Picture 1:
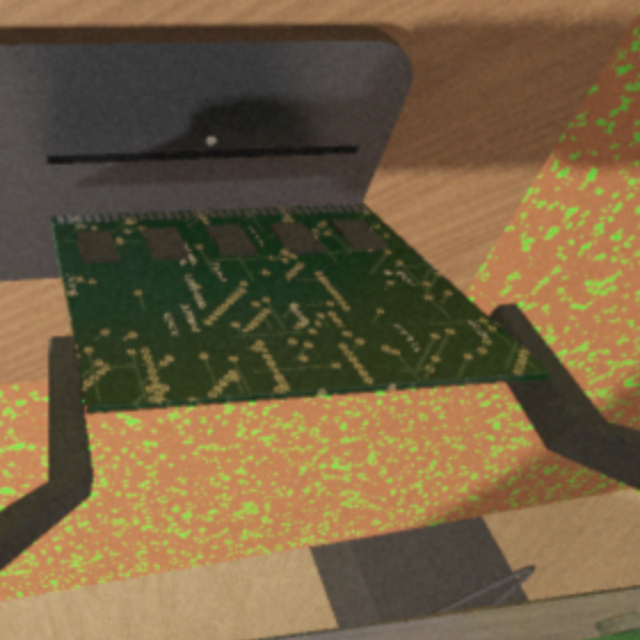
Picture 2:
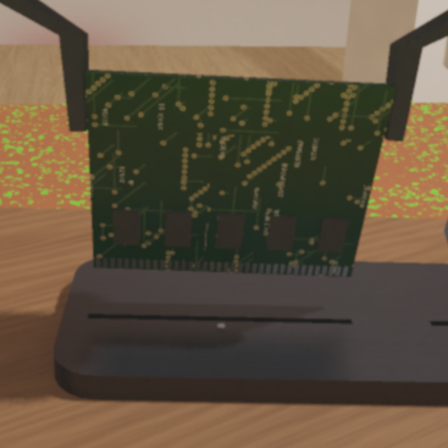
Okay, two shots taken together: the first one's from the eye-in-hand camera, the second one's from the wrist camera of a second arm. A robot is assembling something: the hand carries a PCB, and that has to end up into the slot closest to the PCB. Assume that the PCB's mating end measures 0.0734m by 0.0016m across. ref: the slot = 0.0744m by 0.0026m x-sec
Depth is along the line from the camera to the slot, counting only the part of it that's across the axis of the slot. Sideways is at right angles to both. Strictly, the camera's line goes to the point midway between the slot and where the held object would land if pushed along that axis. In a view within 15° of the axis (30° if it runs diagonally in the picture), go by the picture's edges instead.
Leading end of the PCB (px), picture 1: [212, 212]
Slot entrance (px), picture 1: [207, 154]
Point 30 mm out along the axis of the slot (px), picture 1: [247, 244]
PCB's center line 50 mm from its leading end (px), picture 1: [299, 347]
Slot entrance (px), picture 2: [220, 318]
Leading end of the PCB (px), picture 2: [223, 271]
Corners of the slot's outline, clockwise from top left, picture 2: [90, 313], [348, 319], [350, 323], [89, 318]
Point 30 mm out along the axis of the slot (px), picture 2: [225, 221]
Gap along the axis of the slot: 1.09 cm
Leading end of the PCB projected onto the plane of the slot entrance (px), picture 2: [221, 304]
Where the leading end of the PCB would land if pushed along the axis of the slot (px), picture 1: [199, 182]
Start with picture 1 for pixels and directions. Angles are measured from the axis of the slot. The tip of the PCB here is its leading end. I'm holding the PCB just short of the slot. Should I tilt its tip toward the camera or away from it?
Toward the camera.
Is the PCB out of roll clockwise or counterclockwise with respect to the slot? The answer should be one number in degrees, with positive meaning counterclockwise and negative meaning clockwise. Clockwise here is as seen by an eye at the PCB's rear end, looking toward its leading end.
0
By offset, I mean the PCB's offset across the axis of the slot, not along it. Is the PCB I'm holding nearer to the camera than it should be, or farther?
It's farther than it should be.
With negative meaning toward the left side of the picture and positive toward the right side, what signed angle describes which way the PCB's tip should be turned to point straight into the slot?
+6°
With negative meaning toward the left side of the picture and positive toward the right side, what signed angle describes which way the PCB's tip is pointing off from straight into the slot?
-6°
